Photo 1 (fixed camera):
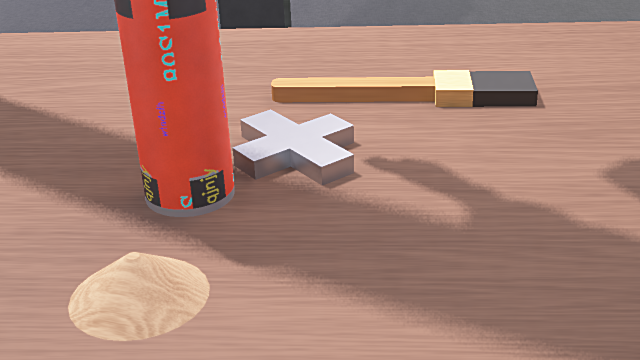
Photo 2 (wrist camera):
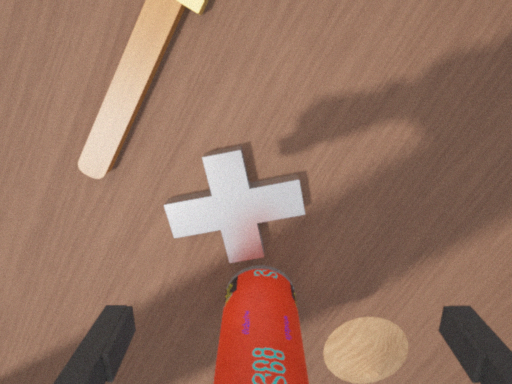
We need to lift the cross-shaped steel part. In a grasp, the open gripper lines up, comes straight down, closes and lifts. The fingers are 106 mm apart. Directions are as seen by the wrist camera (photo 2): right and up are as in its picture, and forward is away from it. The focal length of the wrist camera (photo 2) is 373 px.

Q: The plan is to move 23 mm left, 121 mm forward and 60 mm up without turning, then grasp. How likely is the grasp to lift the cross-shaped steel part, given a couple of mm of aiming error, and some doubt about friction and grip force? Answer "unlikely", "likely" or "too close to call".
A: too close to call
